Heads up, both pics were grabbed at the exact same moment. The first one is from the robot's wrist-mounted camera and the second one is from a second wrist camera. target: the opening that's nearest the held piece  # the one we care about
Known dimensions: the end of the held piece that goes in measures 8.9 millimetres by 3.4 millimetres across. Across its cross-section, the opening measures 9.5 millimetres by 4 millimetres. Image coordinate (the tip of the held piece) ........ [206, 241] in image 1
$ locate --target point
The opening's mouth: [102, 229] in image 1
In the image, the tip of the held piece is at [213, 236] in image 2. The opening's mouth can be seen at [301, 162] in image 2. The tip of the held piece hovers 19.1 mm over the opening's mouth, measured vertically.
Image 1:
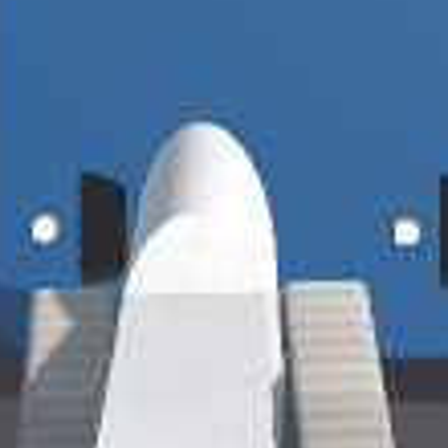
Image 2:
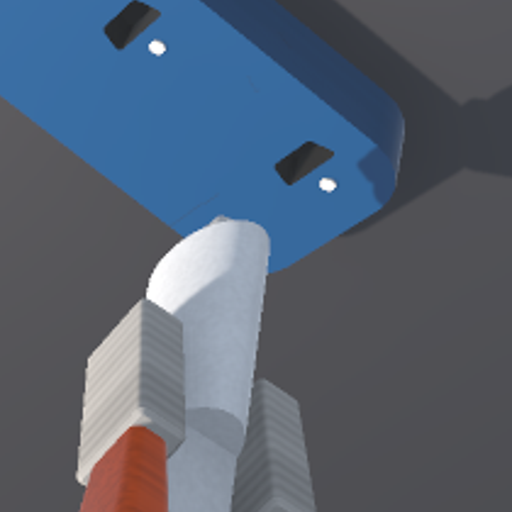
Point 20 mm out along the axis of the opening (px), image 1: [98, 271]
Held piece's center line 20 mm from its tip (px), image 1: [202, 321]
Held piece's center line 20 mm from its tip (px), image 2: [189, 365]
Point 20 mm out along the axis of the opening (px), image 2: [272, 273]
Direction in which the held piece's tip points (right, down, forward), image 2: [0.19, -0.53, 0.83]
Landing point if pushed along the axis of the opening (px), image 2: [246, 133]
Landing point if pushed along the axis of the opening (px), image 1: [199, 204]
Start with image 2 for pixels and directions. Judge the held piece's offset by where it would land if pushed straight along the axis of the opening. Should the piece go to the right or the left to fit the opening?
It should go to the right.
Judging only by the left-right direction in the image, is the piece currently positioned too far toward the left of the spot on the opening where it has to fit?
Yes
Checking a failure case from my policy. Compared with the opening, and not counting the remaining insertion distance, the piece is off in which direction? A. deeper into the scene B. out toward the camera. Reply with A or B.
B
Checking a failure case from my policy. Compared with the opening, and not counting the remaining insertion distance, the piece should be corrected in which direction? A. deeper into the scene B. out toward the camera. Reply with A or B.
A
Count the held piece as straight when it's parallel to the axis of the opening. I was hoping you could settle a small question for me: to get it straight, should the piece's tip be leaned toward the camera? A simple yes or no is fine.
Yes
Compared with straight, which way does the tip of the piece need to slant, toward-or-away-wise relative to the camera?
Toward the camera
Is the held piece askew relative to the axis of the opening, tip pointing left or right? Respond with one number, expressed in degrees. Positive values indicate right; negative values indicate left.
-5
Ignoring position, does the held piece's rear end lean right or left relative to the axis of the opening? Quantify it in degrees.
5° right
